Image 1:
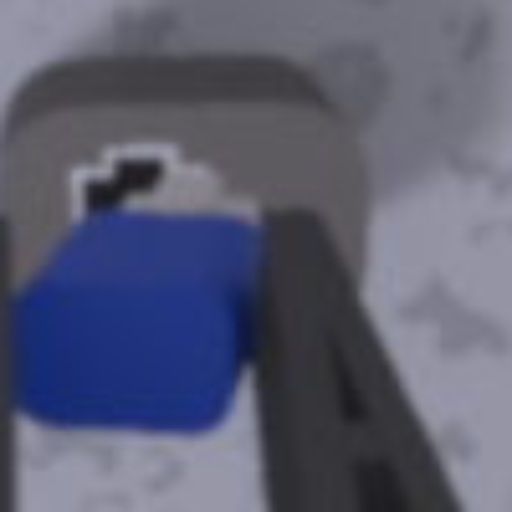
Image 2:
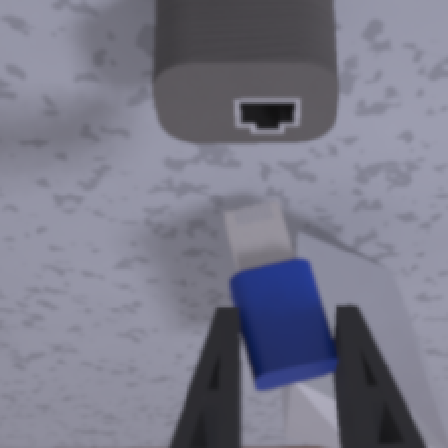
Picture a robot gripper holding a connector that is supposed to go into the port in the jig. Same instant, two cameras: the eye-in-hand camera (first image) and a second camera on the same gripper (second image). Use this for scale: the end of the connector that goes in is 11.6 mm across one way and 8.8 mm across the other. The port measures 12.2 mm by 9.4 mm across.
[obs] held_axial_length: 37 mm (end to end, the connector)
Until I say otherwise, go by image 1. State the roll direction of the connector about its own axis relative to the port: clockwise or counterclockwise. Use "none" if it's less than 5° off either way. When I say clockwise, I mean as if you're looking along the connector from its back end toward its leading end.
none
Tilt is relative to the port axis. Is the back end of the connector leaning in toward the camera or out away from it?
toward
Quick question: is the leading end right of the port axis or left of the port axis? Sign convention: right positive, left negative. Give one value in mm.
4.7
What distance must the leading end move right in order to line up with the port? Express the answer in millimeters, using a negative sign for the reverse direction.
-4.7
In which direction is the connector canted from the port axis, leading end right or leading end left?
right
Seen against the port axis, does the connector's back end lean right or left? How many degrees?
left, 12°
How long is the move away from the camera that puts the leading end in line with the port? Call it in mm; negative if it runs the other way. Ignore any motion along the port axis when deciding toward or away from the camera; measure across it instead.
3.3
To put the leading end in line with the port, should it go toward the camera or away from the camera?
away
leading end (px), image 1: (194, 230)
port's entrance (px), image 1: (141, 209)
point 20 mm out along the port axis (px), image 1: (151, 265)
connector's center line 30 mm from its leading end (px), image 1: (136, 329)
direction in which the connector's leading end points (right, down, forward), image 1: [0.17, -0.30, 0.94]
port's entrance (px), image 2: (267, 113)
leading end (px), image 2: (251, 213)
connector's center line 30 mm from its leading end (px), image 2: (287, 341)
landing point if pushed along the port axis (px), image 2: (249, 125)
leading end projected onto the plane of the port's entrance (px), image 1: (178, 169)
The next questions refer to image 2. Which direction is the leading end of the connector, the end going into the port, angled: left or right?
left
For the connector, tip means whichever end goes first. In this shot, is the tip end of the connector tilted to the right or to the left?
It's tilted to the left.
